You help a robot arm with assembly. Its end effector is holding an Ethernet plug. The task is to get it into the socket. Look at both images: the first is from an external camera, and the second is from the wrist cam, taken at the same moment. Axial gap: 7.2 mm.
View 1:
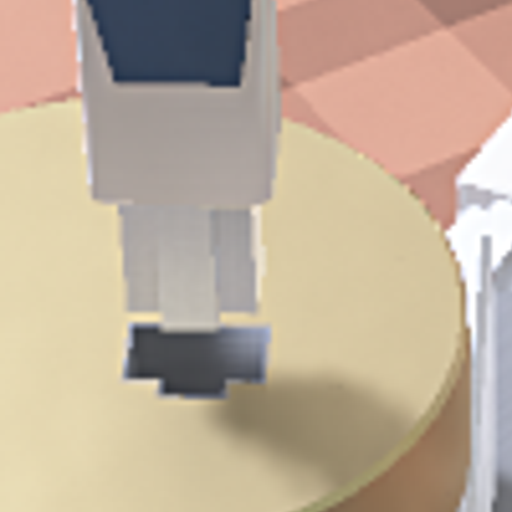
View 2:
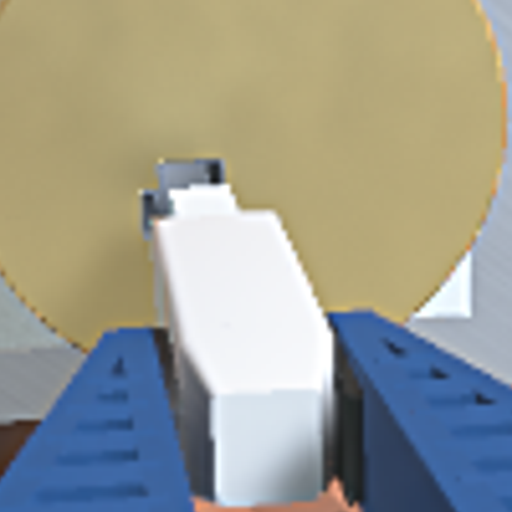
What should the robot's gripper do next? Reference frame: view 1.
It's lined up and straight, so slide it straight in.
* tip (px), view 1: [195, 290]
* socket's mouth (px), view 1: [197, 352]
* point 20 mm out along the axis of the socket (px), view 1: [187, 180]
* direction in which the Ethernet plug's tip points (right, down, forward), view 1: [-0.01, 0.78, 0.63]
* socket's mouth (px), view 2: [192, 211]
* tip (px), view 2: [201, 234]
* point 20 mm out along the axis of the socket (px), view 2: [212, 276]
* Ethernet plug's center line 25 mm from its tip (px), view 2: [228, 323]
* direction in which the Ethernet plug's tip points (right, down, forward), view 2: [0.02, -0.33, 0.94]
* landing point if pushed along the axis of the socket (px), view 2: [194, 212]
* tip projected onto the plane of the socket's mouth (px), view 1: [199, 351]

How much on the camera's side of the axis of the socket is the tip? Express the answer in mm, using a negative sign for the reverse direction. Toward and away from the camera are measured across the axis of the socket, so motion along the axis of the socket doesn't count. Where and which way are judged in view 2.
0

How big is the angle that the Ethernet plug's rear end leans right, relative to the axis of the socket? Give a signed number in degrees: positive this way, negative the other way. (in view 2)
0

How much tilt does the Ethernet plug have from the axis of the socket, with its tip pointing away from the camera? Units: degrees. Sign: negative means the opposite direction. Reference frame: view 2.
+1
